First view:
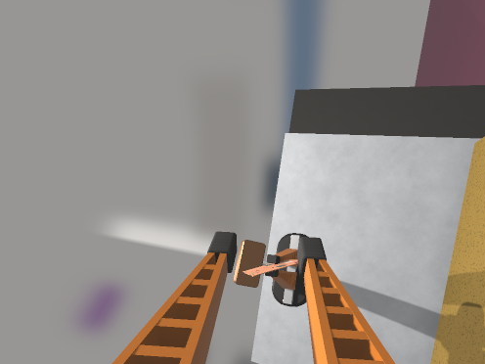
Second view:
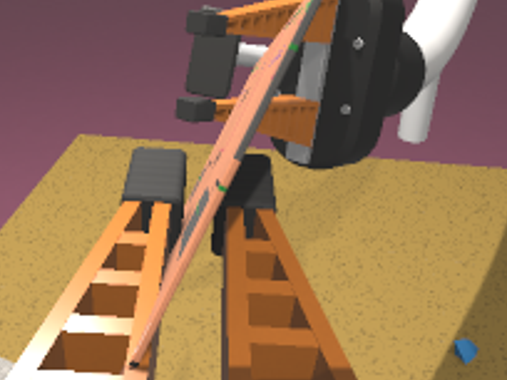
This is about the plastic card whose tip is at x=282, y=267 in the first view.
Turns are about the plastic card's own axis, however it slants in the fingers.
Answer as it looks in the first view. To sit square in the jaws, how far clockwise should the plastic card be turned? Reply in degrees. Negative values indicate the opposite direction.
23
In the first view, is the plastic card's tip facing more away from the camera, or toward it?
toward
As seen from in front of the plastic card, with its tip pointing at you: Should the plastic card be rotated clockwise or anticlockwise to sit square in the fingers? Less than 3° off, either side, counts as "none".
clockwise
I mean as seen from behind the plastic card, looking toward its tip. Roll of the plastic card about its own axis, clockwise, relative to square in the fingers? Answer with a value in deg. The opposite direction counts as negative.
23
